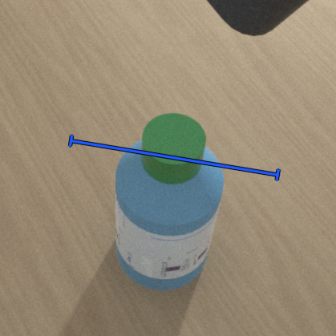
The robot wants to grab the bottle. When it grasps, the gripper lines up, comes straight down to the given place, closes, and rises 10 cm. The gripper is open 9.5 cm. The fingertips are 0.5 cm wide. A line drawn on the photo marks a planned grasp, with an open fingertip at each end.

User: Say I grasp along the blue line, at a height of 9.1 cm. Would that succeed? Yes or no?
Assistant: Yes
